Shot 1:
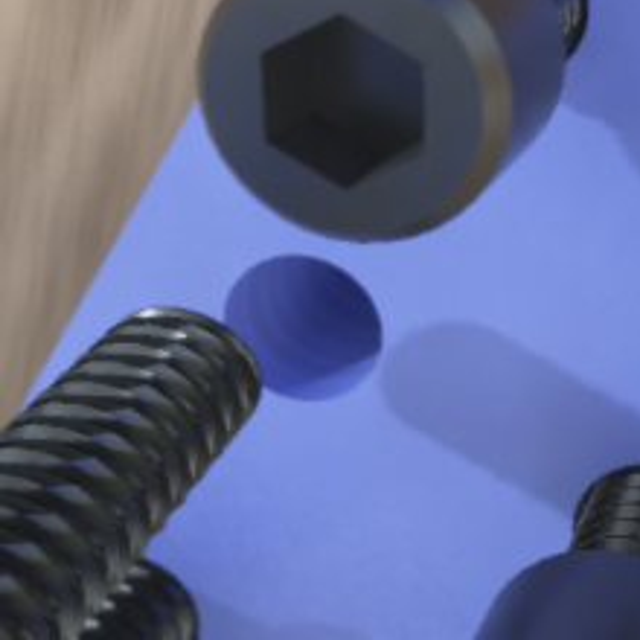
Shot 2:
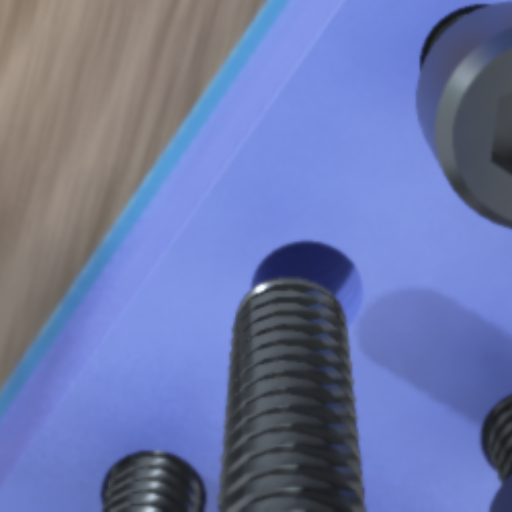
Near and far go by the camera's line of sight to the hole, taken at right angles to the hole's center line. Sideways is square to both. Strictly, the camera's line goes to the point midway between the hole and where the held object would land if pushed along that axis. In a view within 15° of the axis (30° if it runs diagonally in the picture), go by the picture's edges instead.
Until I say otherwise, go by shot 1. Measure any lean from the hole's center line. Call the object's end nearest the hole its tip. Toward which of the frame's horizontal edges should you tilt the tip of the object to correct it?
Toward the bottom edge

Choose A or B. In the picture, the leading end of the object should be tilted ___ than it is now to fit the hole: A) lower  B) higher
A

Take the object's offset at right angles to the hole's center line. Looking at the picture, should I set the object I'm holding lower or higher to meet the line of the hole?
lower

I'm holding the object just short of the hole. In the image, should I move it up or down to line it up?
down

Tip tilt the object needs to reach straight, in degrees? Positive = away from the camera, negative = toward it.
+6°

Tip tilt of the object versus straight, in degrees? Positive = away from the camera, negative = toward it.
-6°

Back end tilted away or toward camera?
away
